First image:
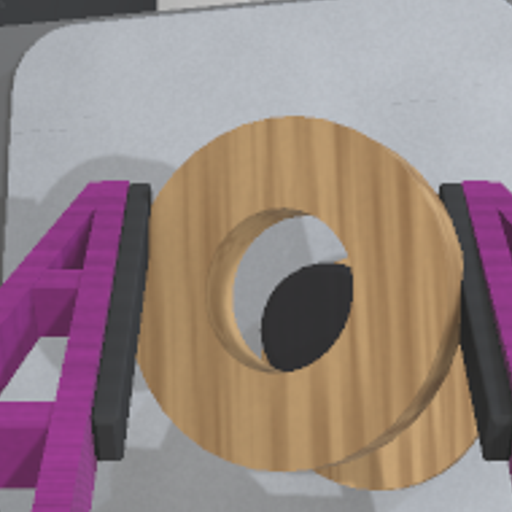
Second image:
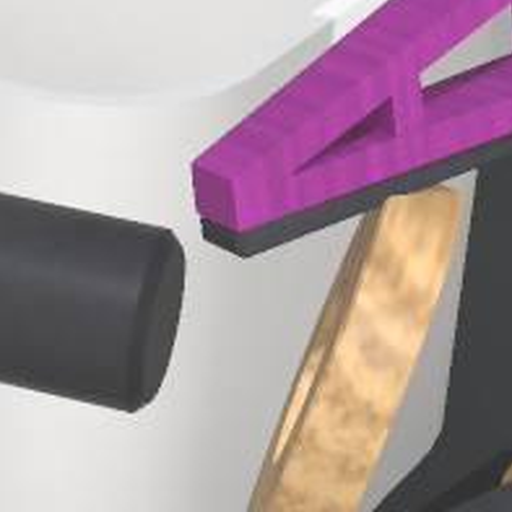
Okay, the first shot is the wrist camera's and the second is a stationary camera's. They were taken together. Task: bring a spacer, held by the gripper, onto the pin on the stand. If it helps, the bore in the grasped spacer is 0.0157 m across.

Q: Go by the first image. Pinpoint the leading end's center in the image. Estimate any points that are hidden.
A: (302,294)

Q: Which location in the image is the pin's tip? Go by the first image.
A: (324,326)

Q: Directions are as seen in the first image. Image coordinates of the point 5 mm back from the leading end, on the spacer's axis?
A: (280,290)

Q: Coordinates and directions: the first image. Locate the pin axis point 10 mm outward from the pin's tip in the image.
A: (307,312)

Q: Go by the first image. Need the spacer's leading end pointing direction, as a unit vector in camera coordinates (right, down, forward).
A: [0.45, 0.15, 0.88]

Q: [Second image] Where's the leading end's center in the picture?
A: (311,367)

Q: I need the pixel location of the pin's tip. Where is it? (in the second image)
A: (164,323)

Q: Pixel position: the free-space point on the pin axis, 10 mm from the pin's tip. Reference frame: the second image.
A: (289,351)

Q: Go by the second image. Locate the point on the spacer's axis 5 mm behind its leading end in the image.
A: (372,393)

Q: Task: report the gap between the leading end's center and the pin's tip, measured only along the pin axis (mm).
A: 12.0

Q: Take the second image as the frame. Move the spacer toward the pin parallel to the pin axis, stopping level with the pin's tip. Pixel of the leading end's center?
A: (159,333)

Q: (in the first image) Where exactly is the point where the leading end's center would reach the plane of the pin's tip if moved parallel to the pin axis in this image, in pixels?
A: (322,312)

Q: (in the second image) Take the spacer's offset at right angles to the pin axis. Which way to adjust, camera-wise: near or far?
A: Far.

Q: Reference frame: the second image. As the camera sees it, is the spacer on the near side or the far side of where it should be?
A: the near side

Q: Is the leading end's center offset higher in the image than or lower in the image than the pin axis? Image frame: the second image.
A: lower

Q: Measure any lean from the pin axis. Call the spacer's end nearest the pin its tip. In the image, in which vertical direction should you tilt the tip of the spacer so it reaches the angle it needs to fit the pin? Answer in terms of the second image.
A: Down

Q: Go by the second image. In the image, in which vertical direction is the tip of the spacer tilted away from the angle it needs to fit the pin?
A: Up

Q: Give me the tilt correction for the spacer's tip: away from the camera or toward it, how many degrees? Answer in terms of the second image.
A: Away from the camera, 11°

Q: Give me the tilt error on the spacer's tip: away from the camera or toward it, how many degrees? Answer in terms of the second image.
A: Toward the camera, 11°
